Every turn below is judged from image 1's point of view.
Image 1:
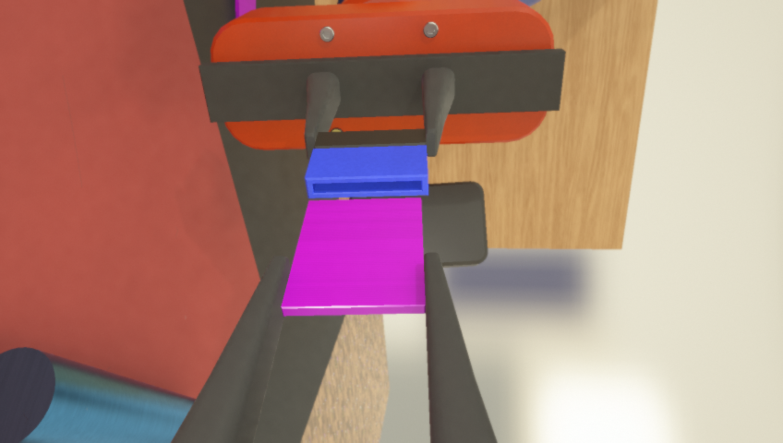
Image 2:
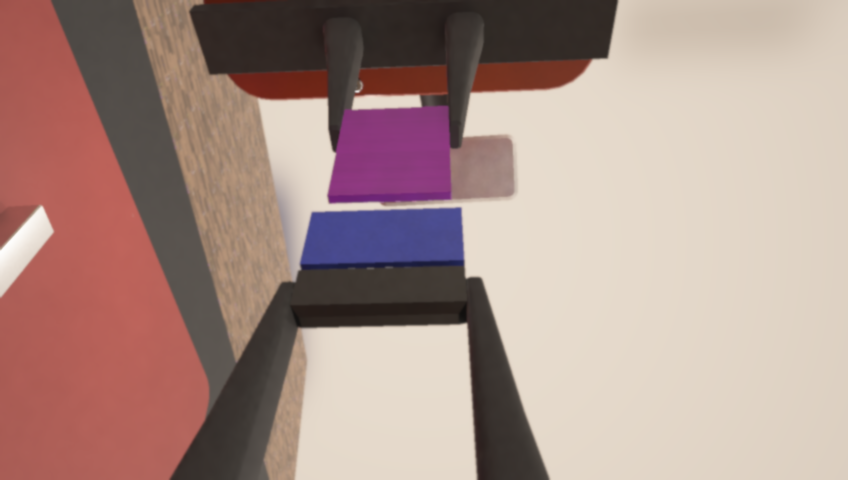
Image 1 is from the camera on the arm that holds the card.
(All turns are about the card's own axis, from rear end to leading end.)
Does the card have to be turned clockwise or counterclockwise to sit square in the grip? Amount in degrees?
0.0°
